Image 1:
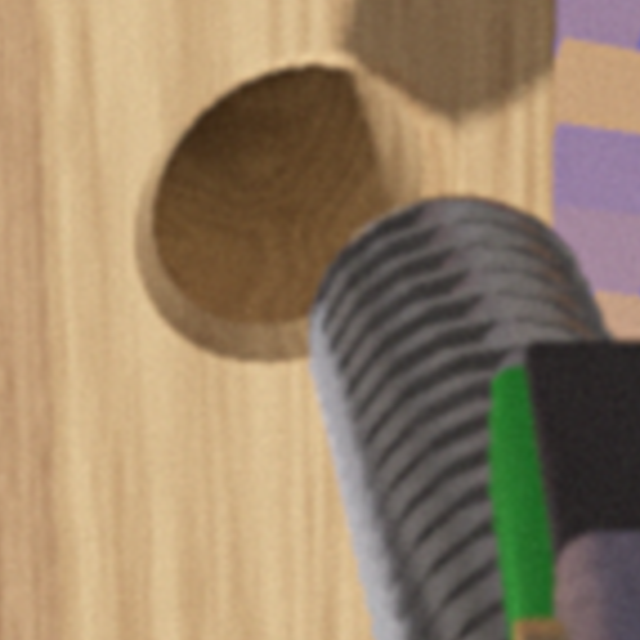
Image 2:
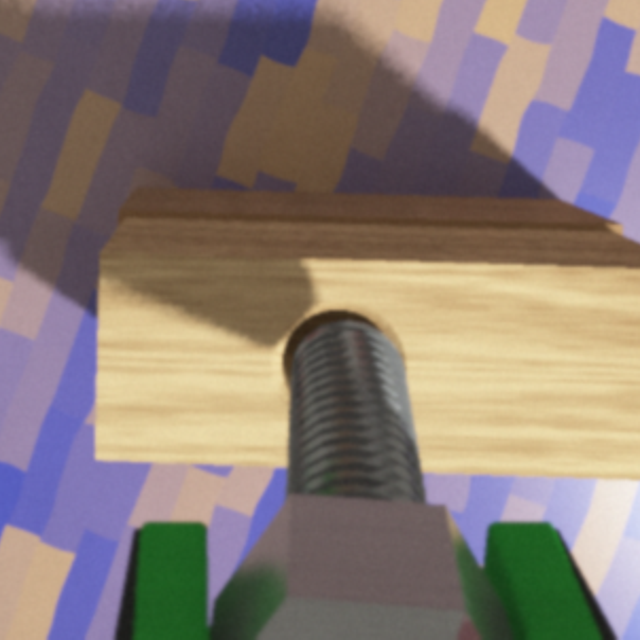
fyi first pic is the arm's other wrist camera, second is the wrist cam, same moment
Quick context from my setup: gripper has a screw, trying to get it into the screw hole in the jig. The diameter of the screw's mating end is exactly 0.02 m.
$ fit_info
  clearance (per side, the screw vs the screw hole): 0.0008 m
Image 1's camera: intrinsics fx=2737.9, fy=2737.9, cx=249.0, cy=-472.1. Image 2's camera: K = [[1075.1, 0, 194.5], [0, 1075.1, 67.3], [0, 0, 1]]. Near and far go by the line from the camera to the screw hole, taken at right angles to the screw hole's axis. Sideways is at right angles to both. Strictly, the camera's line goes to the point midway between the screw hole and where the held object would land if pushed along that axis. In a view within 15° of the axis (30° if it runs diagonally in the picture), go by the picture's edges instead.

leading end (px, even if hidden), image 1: (446, 319)
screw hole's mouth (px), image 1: (299, 209)
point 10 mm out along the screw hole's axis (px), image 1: (349, 279)
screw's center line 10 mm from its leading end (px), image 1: (473, 397)
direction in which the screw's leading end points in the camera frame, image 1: [-0.11, -0.22, 0.97]
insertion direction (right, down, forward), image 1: [-0.33, -0.27, 0.90]
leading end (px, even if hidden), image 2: (347, 370)
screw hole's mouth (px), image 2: (338, 368)
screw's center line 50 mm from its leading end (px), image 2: (359, 565)
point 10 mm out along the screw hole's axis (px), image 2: (344, 383)
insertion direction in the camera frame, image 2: [0.04, 0.00, 1.00]
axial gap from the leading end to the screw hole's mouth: 17.2 mm
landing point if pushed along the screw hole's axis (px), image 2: (338, 345)
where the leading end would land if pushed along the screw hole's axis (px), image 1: (354, 196)
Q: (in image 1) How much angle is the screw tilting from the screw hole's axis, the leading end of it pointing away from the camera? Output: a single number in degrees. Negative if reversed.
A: +10.1
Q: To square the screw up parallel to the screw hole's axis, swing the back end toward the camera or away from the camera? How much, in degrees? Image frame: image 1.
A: away, 10.1 deg
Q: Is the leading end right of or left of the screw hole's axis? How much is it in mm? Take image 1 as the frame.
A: right, 3.8 mm
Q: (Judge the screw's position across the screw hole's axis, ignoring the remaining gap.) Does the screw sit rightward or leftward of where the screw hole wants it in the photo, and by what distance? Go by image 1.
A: Rightward, 3.8 mm
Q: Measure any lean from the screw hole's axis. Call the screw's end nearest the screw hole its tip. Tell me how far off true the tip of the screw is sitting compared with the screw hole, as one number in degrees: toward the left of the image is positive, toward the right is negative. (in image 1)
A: -9.3°
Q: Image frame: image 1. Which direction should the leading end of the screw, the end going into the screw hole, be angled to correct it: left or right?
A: left
